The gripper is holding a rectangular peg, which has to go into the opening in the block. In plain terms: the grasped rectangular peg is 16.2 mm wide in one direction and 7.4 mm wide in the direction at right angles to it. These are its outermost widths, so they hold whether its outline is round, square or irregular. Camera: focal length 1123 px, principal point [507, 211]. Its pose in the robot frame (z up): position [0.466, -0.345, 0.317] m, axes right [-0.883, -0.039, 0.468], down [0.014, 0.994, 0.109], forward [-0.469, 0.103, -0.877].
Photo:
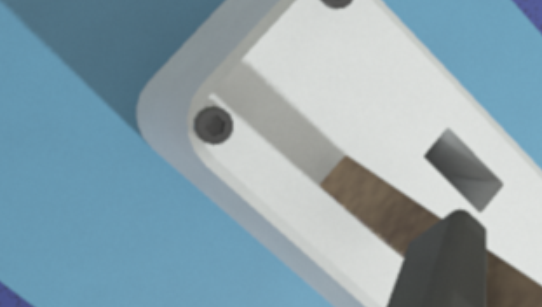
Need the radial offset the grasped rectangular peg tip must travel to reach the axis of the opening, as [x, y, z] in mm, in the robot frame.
[-21.1, -4.5, 0.0]
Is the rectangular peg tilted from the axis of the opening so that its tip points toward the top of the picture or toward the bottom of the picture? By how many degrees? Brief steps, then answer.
Tip at [362, 197]
50 mm back along its center line: [484, 287]
If it were straight, that would be at [492, 233]
The difference has a component of 55.1 px toward the bottom of the picture
At about 7.28 px/mm, that's 55.1 / 7.28 = 7.6 mm
Its tail end leans asin(7.6 / 50) = 9° that way, so its tip points toward the top of the picture
Final answer: up, 9°
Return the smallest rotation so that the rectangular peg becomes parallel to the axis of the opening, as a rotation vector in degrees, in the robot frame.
[9, -1, 0]
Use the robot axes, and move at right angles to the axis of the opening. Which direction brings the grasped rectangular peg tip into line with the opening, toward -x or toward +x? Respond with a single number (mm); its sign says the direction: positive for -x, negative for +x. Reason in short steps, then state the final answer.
Move toward the bottom of the picture ≈ -8.7 mm, along [0.20, 0.98, 0.00]
Move further from the camera ≈ 19.7 mm, along [-0.98, 0.20, 0.00]
x: -8.7 × 0.2 + 19.7 × -0.98 = -21.0 mm
Final answer: +21.0
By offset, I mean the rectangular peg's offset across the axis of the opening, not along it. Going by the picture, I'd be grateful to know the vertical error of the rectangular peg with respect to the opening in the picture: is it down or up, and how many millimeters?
Down, 8.7 mm
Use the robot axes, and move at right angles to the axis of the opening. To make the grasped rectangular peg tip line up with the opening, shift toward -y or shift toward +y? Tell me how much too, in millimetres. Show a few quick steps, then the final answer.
Move toward the bottom of the picture ≈ -8.7 mm, along [0.20, 0.98, 0.00]
Move further from the camera ≈ 19.7 mm, along [-0.98, 0.20, 0.00]
y: -8.7 × 0.98 + 19.7 × 0.2 = -4.6 mm
Final answer: -y, 4.6 mm
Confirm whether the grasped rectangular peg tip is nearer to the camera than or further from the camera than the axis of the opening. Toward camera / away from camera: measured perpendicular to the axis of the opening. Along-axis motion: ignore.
nearer
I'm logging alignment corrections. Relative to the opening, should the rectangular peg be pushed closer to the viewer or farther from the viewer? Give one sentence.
It should be pushed farther from the viewer.
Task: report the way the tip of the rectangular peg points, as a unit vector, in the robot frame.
[-0.01, -0.15, -0.99]
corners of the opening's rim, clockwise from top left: [448, 125], [505, 184], [480, 214], [422, 156]
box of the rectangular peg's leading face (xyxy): [321, 157, 402, 235]
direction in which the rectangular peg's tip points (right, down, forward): [-0.45, -0.26, 0.86]
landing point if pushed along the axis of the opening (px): [357, 195]
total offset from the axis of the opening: 21.6 mm
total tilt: 9°
